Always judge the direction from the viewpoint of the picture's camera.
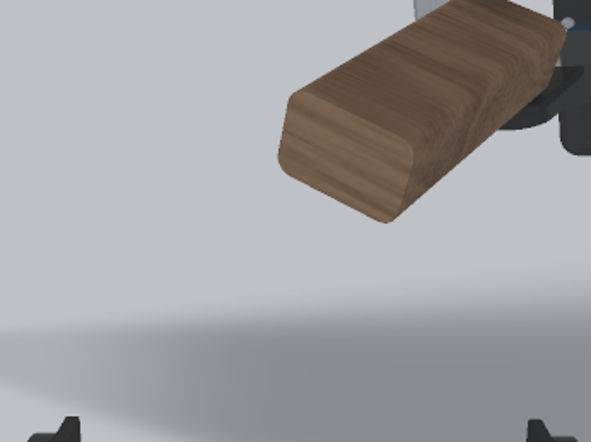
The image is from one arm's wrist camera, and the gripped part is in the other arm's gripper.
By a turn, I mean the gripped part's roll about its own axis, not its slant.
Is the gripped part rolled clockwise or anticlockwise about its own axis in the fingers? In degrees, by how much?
clockwise, 24.9°
